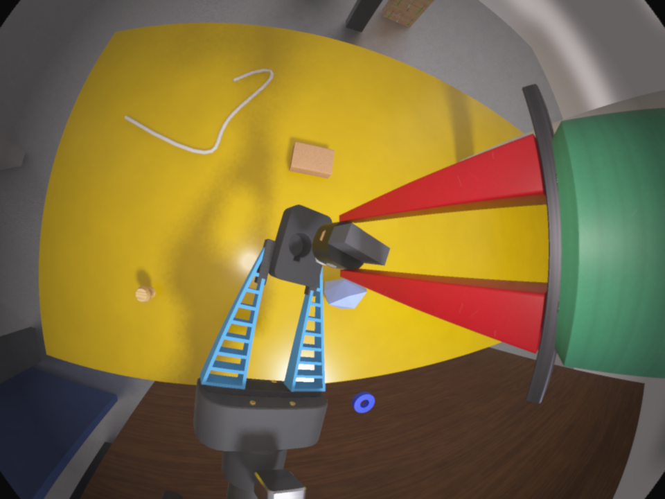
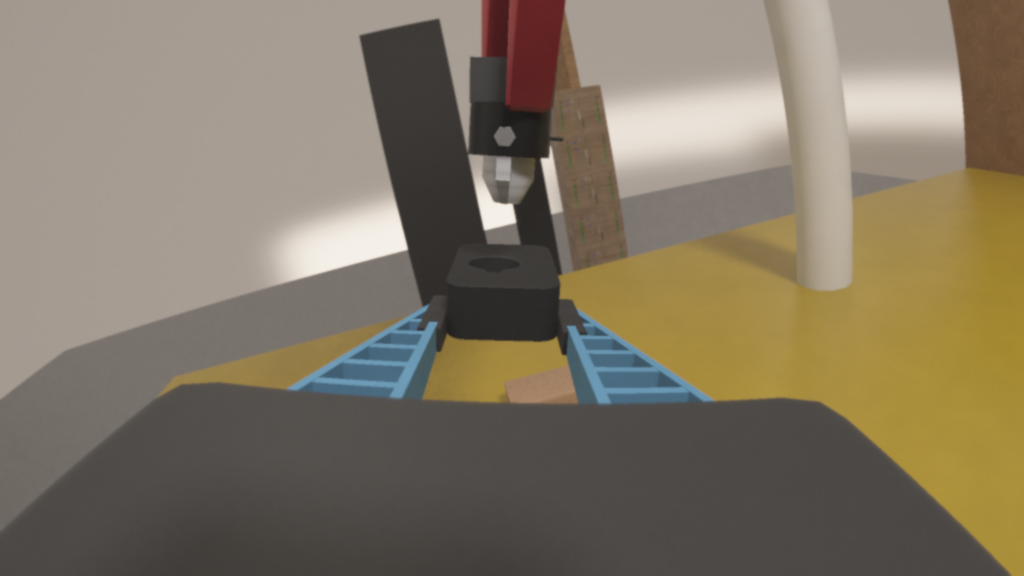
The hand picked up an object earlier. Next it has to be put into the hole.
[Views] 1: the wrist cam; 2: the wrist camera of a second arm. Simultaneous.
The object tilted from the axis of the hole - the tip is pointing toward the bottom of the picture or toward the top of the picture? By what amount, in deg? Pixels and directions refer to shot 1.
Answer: down, 1°
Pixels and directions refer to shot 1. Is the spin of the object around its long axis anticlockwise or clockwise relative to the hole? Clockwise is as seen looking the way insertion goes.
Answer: clockwise
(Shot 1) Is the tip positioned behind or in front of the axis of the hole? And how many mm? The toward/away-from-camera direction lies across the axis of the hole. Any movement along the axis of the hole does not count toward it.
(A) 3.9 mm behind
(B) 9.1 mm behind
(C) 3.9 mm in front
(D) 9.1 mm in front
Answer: A
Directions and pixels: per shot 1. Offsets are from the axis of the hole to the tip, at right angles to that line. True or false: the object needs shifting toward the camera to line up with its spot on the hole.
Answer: True
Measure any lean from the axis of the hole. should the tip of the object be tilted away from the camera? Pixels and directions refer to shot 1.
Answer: yes
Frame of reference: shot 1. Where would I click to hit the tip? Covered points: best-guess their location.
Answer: (319, 246)
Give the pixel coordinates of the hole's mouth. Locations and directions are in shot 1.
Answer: (300, 245)
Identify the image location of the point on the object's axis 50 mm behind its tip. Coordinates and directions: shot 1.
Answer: (366, 245)
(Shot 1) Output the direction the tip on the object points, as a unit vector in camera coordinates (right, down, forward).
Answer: [-0.55, 0.00, 0.84]
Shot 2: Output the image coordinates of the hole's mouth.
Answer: (494, 262)
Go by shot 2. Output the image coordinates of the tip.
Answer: (506, 202)
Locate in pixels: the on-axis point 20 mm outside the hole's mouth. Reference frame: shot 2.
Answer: (495, 209)
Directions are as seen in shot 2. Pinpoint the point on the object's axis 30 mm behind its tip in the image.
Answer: (511, 120)
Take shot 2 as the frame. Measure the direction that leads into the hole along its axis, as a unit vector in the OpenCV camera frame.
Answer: [-0.03, 0.95, 0.31]
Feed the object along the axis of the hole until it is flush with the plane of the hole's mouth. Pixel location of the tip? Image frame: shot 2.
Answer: (504, 262)
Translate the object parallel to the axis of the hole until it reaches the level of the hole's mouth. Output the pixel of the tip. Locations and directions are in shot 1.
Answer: (305, 246)
